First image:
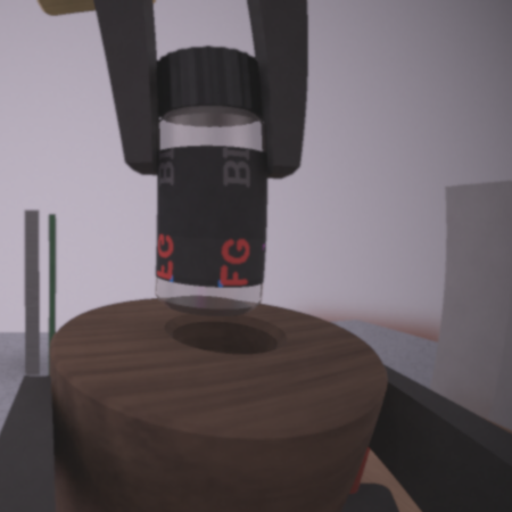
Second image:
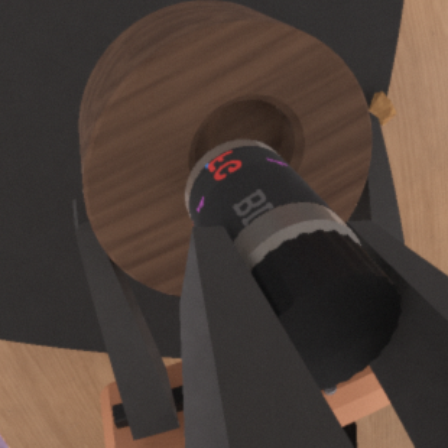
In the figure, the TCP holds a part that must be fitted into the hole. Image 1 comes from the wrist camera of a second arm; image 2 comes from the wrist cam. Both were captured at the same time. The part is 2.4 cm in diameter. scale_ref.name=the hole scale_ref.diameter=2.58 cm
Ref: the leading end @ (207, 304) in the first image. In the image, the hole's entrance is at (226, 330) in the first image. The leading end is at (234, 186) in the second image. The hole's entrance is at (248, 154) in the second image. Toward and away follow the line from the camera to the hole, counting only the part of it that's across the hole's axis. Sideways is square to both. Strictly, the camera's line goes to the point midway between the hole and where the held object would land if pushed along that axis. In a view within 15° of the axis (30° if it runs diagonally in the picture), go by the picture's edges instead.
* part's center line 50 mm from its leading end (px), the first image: (208, 75)
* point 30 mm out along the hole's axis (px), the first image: (235, 199)
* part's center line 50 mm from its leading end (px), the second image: (327, 327)
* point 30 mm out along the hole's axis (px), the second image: (298, 218)
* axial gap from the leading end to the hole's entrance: 7.1 mm
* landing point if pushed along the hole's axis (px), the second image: (225, 172)
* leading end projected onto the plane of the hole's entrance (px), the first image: (204, 335)
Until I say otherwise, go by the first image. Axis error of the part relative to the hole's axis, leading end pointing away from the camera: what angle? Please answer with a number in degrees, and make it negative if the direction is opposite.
-2
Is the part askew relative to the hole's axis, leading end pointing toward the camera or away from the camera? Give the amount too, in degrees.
toward, 2°
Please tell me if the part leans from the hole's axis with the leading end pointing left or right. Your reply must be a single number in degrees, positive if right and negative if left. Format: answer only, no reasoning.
1
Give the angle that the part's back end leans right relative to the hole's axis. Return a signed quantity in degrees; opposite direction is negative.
-1
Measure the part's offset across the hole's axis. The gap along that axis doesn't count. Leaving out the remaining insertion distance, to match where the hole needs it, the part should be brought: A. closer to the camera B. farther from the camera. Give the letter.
B
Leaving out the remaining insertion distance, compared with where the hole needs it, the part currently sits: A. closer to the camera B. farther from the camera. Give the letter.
A
